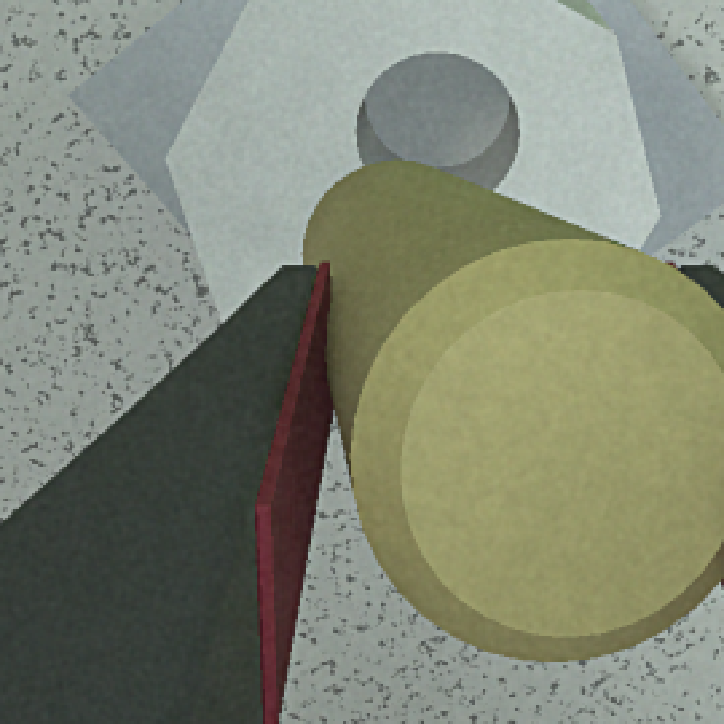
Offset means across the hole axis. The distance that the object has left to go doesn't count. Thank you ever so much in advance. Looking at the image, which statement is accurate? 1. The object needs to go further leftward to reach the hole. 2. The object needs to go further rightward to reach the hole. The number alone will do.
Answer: 2
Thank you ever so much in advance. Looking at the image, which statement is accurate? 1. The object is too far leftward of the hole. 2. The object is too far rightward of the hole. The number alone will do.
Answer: 1
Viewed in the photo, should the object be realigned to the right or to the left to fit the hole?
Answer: Right
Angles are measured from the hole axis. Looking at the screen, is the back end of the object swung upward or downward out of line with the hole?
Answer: upward
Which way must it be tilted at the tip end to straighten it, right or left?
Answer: right
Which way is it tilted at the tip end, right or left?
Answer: left
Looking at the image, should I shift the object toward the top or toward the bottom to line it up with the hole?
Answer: Shift it toward the top of the image.
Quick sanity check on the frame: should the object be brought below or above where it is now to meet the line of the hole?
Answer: Above
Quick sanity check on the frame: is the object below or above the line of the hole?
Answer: Below
